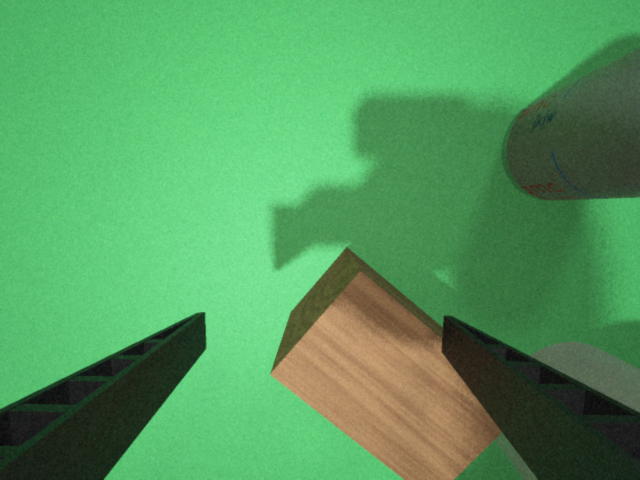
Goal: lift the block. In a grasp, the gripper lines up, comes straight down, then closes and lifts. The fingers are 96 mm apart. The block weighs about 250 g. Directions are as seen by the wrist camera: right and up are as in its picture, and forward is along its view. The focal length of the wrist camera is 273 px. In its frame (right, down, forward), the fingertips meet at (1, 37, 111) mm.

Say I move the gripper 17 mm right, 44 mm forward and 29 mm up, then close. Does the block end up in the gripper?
No.

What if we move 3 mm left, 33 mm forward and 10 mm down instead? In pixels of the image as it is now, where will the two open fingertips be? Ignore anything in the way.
(225, 329) and (408, 331)

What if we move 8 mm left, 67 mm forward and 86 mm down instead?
(236, 428) and (384, 431)

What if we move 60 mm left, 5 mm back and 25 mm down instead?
(45, 399) and (291, 403)
